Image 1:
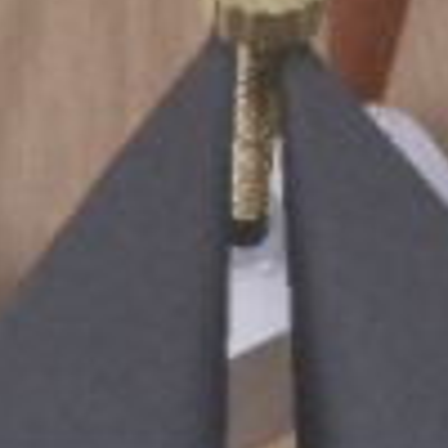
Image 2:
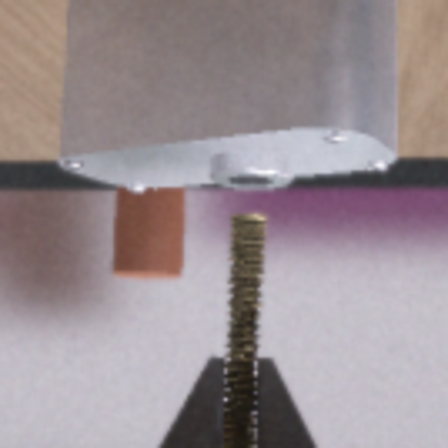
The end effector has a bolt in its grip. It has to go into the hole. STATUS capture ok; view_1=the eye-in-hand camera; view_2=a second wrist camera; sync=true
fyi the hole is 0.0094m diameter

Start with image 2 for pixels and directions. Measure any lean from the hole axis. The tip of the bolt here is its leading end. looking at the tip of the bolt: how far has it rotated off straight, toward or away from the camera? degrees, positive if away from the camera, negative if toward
-1.7°

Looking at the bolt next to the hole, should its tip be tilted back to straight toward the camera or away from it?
Its tip should be tilted back away from the camera.

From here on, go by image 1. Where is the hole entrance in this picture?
[244, 224]

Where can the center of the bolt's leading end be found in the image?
[246, 200]

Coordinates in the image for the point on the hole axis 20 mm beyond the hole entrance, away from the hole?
[247, 155]

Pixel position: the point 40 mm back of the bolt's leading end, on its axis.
[258, 39]

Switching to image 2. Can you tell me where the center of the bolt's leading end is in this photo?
[249, 216]

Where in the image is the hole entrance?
[250, 180]

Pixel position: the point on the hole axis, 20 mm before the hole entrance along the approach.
[248, 278]

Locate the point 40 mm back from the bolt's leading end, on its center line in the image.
[239, 416]

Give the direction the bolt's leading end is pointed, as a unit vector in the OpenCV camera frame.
[0.05, -0.99, 0.11]

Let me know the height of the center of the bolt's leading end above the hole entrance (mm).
7.3 mm

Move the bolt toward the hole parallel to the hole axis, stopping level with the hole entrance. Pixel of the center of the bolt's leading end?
[250, 180]

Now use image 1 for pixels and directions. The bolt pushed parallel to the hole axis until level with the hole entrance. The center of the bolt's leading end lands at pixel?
[245, 224]
